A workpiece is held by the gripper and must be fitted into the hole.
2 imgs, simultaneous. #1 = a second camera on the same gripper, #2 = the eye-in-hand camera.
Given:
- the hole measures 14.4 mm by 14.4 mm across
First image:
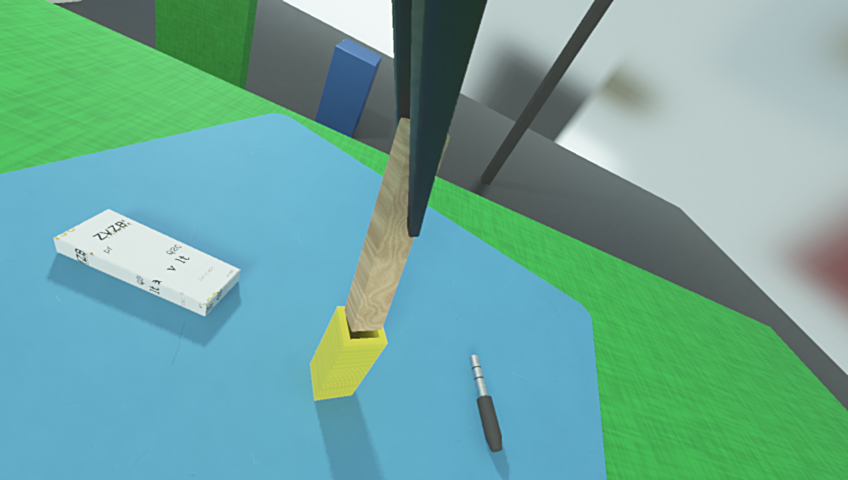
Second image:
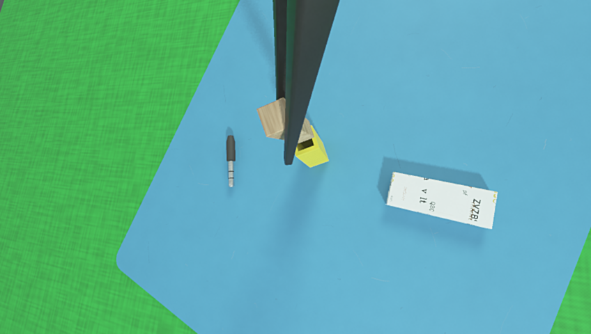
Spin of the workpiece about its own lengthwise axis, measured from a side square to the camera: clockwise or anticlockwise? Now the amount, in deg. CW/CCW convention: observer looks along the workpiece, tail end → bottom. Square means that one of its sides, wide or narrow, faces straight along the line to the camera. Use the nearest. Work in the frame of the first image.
Anticlockwise, 28 deg

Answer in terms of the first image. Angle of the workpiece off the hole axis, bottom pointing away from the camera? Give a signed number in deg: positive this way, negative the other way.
-12

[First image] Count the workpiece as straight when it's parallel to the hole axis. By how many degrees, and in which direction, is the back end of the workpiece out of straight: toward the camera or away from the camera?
12°, away from the camera

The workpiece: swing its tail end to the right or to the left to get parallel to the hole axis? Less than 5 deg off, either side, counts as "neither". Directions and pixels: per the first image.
Right

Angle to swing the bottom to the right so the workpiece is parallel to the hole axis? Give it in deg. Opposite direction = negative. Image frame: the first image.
-10

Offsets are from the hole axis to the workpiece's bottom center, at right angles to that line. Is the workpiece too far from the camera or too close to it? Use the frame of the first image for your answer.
Too close to the camera, by 4.9 mm.

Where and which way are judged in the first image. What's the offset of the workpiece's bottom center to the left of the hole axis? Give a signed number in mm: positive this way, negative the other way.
0.9

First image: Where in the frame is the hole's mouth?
(362, 324)

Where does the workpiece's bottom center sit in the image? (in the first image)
(362, 320)

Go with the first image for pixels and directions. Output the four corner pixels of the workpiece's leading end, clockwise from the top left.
(344, 310), (372, 310), (381, 330), (351, 332)

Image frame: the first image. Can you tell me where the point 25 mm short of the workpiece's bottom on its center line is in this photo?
(377, 273)

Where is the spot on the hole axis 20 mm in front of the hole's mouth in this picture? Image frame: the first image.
(377, 298)

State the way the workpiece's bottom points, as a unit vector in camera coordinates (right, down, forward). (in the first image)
[-0.32, 0.86, 0.39]

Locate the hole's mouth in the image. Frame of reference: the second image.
(303, 140)

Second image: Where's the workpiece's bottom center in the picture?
(303, 132)

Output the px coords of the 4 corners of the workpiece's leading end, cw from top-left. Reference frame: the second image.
(293, 127), (309, 121), (314, 137), (299, 143)

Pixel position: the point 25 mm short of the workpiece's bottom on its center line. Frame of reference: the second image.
(298, 129)

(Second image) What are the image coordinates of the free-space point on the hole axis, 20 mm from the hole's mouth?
(297, 133)

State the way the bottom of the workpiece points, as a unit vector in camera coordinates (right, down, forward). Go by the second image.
[0.19, -0.06, 0.98]

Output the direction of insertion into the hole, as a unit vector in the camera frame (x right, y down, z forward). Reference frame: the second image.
[0.28, 0.18, 0.94]

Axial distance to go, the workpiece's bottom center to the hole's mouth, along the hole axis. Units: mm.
8.9 mm

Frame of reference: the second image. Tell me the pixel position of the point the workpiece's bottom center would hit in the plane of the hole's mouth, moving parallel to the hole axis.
(306, 135)

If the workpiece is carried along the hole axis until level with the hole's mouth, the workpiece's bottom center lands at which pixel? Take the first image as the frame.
(356, 331)
